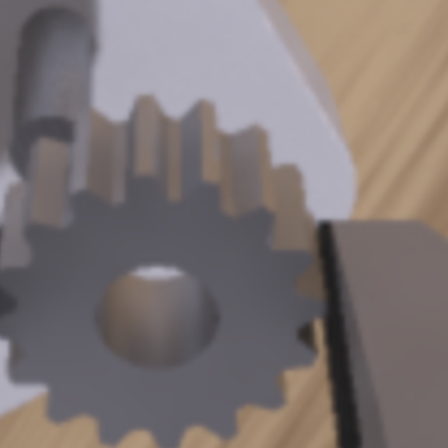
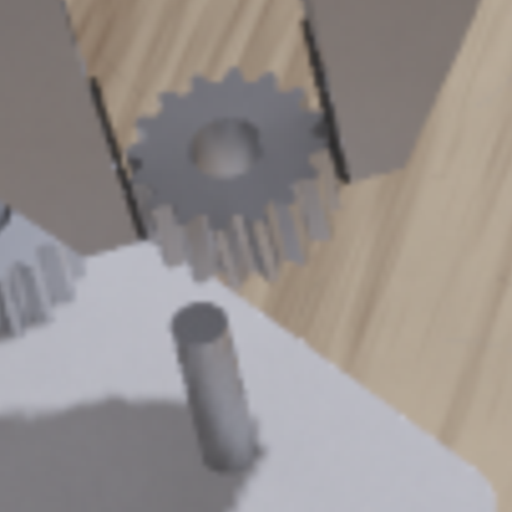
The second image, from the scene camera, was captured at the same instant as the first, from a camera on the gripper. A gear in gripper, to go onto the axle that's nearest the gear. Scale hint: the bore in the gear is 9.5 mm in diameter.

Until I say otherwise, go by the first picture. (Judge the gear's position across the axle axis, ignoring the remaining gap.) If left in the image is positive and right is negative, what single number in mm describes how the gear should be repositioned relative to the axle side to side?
+9 mm
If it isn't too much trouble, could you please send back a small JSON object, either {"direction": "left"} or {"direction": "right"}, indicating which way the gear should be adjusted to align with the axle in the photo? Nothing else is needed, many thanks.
{"direction": "left"}
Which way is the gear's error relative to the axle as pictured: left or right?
Right
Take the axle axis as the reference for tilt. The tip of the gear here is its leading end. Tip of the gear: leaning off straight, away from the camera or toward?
Toward
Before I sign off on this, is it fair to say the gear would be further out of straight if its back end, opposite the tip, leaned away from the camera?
Yes
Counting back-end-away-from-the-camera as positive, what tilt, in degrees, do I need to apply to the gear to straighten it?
-4 degrees
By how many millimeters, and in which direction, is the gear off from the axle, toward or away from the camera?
1 mm toward the camera
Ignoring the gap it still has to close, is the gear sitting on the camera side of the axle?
Yes
